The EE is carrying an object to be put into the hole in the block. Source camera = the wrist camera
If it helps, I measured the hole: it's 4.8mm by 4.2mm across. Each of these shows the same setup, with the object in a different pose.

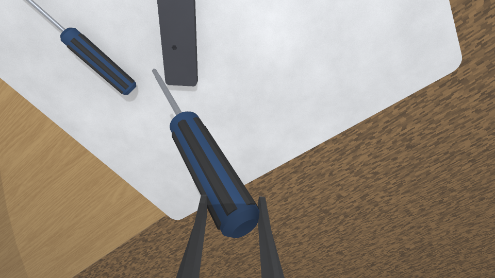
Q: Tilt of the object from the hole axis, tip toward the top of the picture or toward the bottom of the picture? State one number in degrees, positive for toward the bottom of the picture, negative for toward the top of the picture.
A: -13.2

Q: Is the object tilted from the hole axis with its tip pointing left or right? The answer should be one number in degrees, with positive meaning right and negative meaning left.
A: -27.6

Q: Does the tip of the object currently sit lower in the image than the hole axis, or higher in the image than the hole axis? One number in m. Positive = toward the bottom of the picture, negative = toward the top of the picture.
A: 0.004

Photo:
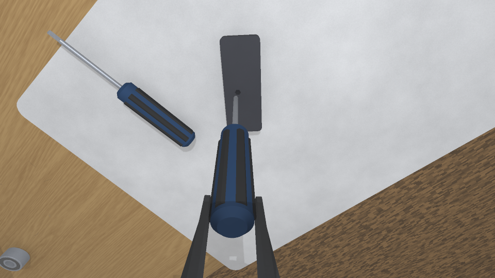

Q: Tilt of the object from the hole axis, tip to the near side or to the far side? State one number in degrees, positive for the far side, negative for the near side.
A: -2.9

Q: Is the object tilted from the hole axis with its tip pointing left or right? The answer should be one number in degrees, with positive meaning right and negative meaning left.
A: -2.0

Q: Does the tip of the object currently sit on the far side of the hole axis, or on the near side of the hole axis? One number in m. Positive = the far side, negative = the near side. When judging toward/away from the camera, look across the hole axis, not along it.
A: 0.004

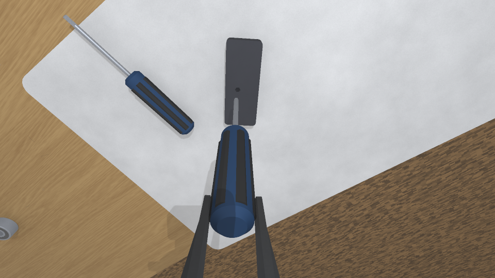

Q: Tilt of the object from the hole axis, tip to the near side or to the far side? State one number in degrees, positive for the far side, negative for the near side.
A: 0.5

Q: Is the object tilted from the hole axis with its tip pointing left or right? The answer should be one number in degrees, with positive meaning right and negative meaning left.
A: 0.1

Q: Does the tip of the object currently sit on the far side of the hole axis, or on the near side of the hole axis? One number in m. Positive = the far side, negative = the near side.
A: 0.000

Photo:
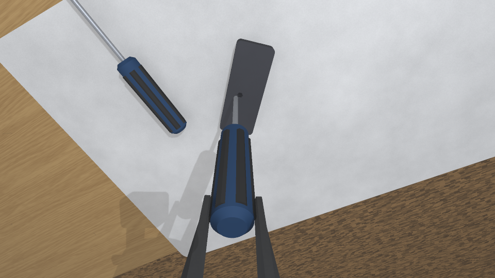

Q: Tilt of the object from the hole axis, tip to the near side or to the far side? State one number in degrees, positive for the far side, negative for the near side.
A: -0.4

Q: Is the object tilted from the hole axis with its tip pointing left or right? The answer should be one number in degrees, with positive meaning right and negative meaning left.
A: 0.2

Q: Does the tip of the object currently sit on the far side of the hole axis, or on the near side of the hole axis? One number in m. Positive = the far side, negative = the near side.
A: 0.000

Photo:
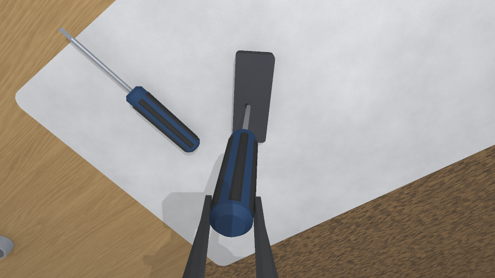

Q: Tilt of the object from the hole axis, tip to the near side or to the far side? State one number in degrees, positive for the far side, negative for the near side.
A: 4.1

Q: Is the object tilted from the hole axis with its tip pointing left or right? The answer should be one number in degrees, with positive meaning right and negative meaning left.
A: 4.6

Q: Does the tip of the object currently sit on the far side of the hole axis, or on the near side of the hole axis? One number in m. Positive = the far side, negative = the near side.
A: 0.000

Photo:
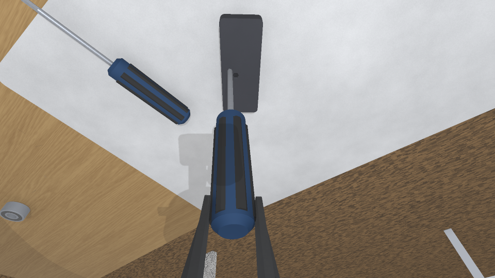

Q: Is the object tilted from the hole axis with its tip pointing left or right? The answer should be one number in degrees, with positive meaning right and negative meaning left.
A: -2.1

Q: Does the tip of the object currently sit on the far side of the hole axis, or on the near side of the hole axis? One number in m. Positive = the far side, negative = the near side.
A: -0.006

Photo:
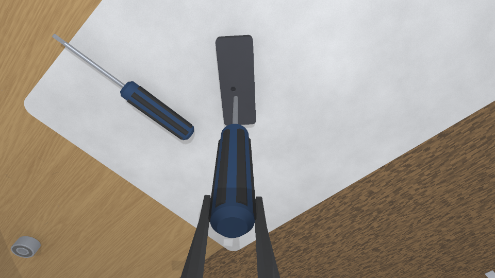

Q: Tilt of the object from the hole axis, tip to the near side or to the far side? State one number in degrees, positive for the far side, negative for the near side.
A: 0.0

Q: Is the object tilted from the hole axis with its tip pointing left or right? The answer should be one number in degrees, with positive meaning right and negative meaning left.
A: 0.0

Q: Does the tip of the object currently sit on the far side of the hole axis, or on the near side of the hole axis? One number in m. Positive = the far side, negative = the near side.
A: 0.000

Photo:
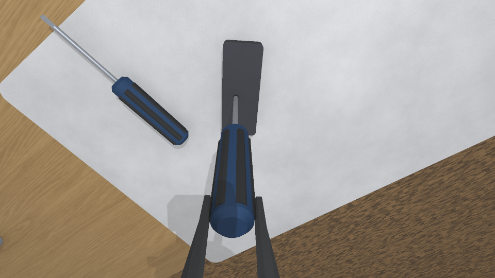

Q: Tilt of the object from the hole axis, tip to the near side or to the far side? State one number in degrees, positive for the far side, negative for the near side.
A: 0.0

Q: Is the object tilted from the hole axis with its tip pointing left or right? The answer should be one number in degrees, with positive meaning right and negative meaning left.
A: 0.0

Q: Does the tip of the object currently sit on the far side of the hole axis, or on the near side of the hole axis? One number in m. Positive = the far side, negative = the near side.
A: 0.000
